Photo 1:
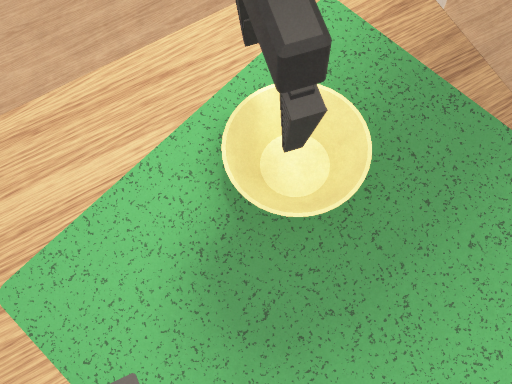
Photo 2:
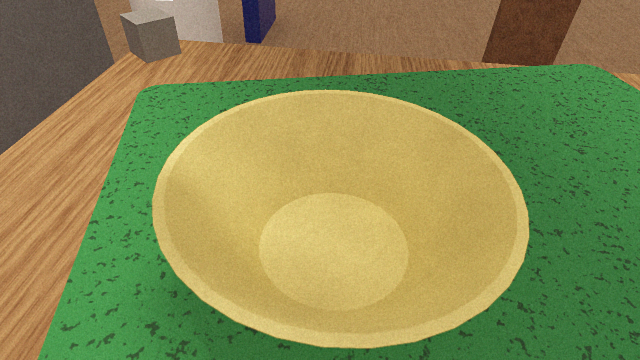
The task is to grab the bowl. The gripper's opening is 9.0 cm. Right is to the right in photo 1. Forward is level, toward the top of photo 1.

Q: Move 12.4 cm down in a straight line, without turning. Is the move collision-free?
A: No
